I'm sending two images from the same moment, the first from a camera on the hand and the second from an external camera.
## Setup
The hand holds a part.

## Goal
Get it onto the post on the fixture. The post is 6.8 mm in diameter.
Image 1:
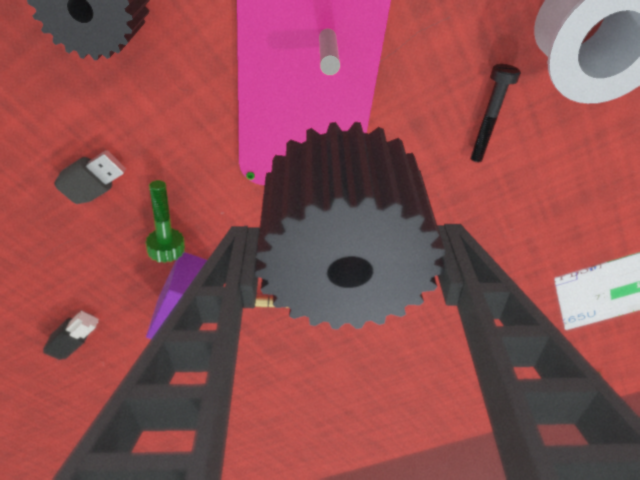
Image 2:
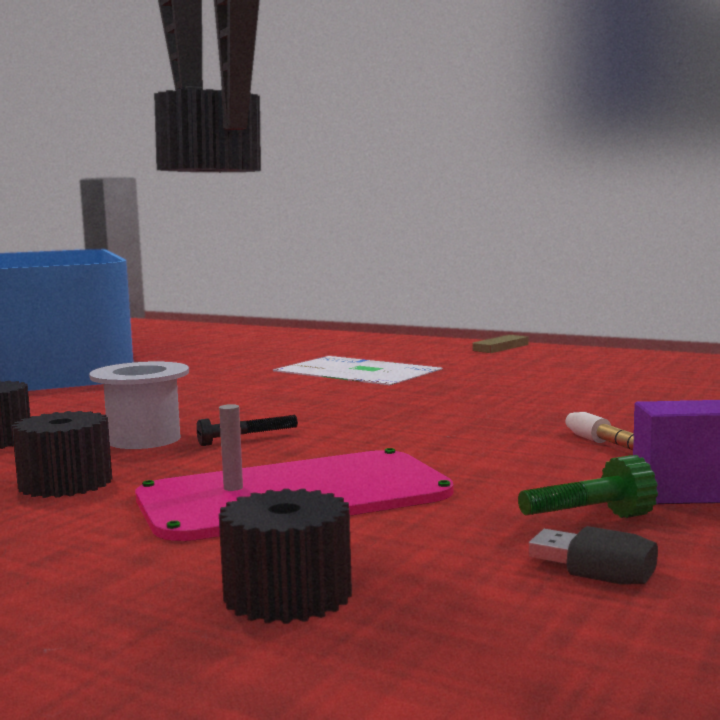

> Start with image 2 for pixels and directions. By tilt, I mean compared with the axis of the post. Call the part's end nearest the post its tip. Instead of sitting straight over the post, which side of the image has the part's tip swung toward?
Left

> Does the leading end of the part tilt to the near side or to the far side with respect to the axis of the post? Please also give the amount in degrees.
1° to the near side

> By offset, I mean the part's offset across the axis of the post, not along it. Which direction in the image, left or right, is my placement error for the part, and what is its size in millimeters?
Left, 2.6 mm
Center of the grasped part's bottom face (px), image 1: x=342, y=191
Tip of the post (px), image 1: x=330, y=65
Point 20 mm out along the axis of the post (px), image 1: x=332, y=89
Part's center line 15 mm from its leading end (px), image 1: x=347, y=239
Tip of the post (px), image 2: x=229, y=406
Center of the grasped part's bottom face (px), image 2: x=209, y=170
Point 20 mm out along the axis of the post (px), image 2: x=226, y=349
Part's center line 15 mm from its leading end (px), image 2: x=207, y=123
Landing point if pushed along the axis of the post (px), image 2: x=221, y=407
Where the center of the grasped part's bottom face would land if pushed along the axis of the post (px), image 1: x=330, y=57
